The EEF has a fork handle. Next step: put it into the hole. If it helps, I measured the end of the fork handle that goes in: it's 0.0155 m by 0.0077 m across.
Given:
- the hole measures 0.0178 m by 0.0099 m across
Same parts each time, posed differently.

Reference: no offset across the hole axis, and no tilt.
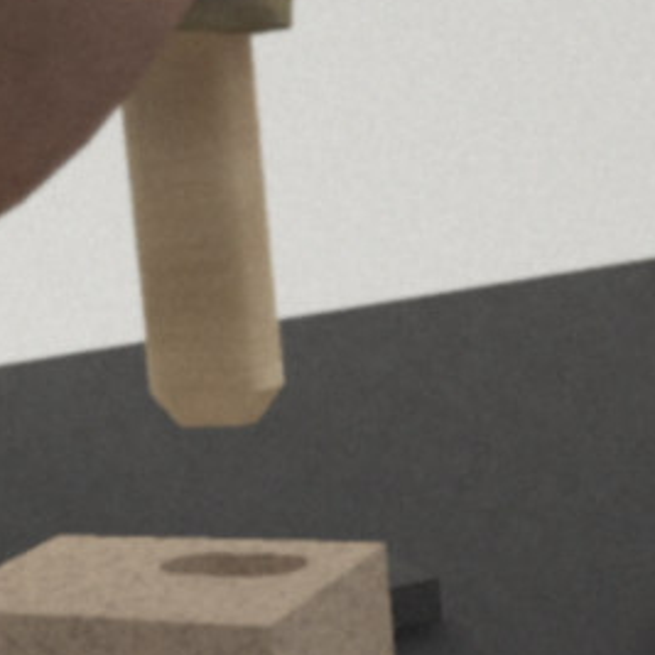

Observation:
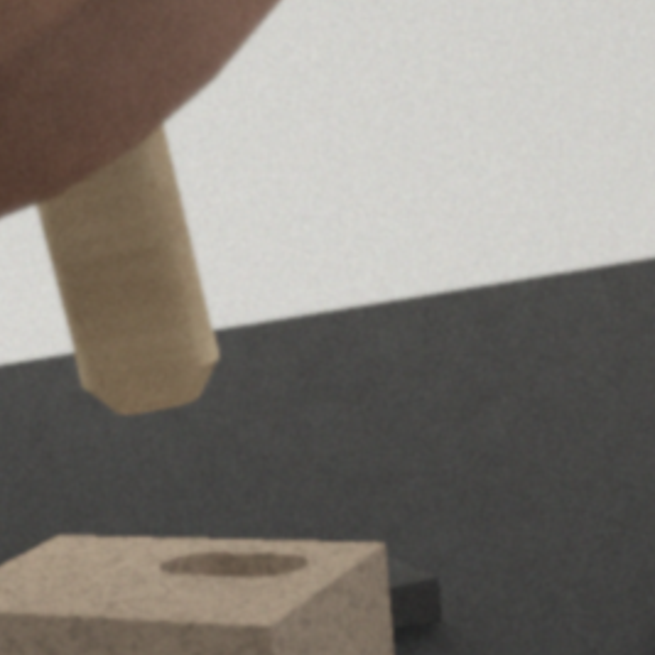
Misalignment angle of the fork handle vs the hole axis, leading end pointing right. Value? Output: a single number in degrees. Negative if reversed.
7

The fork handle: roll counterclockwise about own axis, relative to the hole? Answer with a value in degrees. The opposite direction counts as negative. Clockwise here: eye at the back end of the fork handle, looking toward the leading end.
17

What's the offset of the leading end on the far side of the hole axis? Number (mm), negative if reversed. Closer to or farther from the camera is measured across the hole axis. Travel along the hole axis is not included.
-3.2

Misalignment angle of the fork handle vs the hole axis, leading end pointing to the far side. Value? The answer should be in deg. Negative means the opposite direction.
6

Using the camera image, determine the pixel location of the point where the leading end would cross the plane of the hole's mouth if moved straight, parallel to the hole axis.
(176, 577)

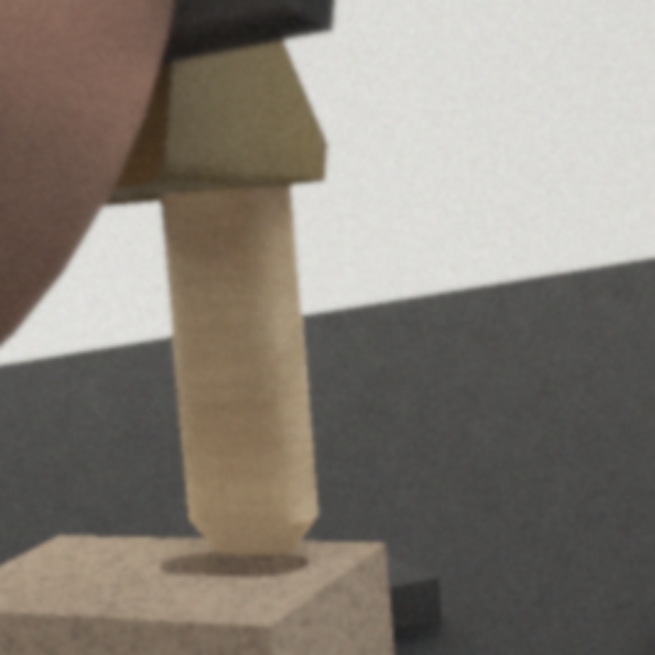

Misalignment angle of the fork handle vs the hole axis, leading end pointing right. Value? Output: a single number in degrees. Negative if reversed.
0

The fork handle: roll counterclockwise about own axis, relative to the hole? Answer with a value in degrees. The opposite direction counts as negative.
-1

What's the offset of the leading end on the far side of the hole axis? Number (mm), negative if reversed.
5.3

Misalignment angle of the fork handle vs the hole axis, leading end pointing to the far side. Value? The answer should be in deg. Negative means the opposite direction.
-1

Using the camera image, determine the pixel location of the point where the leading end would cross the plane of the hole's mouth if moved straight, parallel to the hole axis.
(255, 551)
